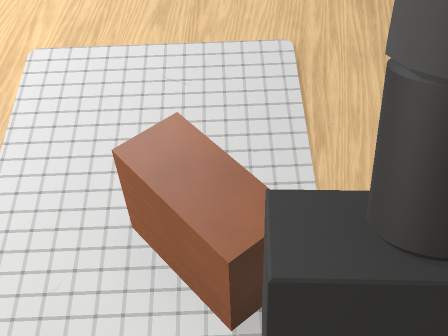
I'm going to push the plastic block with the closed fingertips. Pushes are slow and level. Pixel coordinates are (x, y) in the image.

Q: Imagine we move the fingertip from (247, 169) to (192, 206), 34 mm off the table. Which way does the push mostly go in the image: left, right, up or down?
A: left

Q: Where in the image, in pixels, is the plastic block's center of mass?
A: (204, 220)

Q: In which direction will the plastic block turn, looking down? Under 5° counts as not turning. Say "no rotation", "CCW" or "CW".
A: CCW
